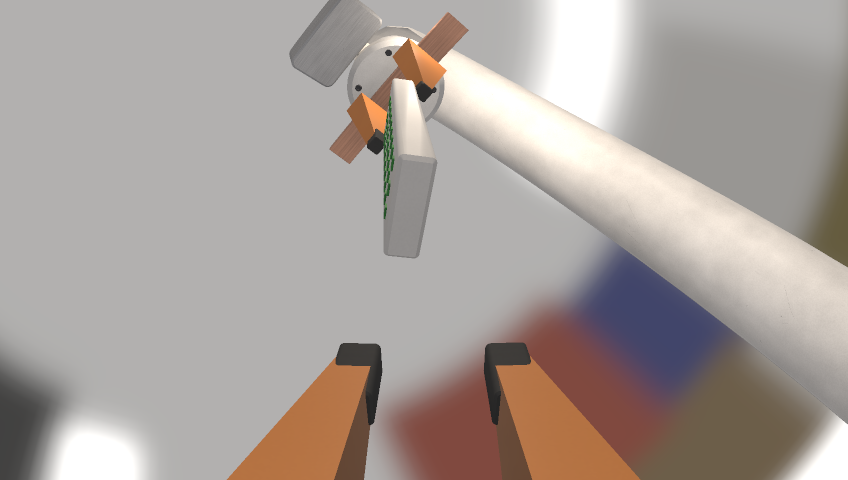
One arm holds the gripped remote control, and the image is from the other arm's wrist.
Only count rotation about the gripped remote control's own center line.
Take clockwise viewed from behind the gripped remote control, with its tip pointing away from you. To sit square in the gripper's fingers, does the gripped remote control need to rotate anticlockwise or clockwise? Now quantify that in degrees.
32 degrees anticlockwise
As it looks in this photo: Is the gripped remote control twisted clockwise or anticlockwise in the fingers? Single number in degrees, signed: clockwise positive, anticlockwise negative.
-32
